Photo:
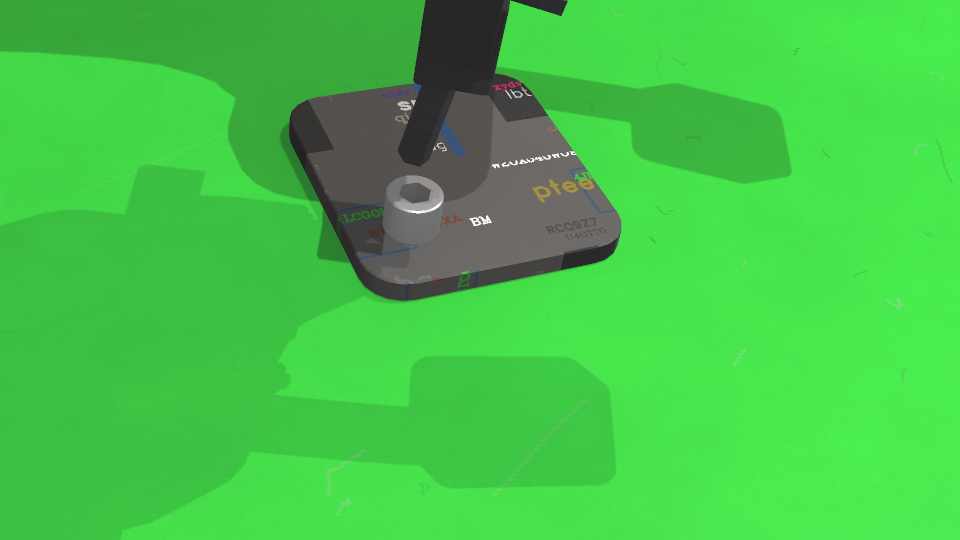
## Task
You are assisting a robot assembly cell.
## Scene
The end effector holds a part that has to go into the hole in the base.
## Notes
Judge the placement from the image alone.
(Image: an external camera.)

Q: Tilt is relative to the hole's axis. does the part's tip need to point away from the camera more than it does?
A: no

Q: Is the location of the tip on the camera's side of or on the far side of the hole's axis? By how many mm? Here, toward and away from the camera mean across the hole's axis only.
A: 1.2 mm to the far side

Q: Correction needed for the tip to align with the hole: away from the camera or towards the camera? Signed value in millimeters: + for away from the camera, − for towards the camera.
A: -1.2

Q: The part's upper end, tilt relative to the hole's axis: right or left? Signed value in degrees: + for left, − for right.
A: -11

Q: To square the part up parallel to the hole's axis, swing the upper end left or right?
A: left

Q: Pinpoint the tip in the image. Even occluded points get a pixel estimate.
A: (412, 156)

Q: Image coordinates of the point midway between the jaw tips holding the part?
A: (456, 52)

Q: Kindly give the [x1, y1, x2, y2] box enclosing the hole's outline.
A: [399, 182, 430, 203]

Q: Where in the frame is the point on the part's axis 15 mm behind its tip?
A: (430, 108)

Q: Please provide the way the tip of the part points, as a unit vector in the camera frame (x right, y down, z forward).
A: [-0.30, 0.67, 0.68]

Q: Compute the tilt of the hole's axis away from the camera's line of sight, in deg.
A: 50

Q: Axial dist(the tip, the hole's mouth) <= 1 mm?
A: no

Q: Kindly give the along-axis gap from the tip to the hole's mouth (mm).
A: 9.8

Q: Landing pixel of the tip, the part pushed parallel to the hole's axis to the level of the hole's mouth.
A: (408, 188)

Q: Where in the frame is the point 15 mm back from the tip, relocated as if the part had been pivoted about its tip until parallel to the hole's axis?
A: (418, 104)

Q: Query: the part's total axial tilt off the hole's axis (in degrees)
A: 11
